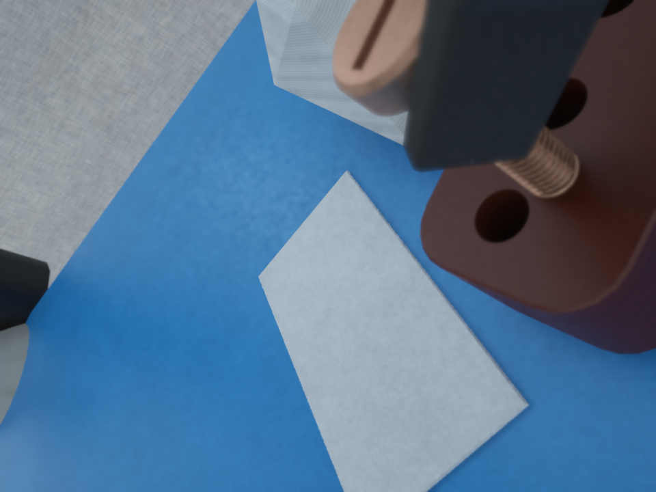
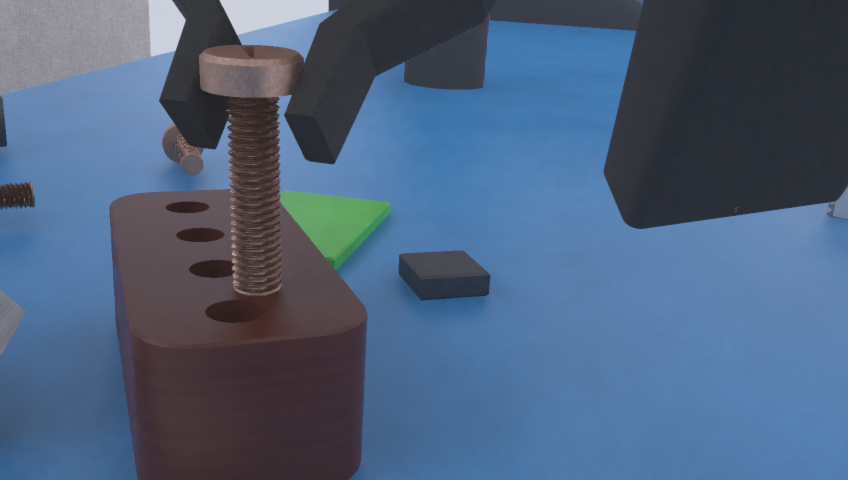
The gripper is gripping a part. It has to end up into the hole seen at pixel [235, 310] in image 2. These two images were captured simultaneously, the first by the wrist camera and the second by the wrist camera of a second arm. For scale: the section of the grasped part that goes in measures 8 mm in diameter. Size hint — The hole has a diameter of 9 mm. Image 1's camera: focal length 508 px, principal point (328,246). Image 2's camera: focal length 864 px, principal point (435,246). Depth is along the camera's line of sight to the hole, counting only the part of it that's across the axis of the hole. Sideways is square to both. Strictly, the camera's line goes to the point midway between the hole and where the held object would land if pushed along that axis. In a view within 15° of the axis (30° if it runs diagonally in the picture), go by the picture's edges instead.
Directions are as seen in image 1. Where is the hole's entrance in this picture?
(500,215)

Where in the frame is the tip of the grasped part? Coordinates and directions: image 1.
(552,173)

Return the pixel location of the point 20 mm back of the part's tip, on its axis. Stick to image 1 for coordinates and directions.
(477,108)

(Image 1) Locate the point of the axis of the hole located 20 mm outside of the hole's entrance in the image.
(426,156)

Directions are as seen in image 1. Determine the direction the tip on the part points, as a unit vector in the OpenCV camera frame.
[0.73, 0.31, 0.61]

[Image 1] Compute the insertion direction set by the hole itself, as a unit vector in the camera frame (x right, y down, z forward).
[0.69, 0.34, 0.63]

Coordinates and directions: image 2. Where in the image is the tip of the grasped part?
(257,287)

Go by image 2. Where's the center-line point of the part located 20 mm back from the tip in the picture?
(254,169)

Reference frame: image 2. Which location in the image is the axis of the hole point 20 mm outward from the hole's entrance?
(233,184)

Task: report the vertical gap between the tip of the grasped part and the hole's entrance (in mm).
0.3 mm

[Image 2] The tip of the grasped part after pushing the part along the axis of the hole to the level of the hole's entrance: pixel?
(257,289)

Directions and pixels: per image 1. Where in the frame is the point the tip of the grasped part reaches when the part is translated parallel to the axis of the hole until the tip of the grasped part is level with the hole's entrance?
(553,174)

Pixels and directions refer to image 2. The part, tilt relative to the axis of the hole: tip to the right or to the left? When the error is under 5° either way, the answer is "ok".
ok

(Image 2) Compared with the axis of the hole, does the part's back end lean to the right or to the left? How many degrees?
Left, 1°

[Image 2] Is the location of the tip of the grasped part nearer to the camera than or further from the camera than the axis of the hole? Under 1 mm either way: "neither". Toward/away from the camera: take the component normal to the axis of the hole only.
Further

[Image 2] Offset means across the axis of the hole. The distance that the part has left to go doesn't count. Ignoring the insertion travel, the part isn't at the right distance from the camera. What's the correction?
Bring it closer to the camera.

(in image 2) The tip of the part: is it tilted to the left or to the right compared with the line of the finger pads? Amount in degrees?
0°

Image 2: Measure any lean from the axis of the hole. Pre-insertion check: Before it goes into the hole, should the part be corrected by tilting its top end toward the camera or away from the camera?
Its top end should be tilted 3° away from the camera.

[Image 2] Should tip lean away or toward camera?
toward
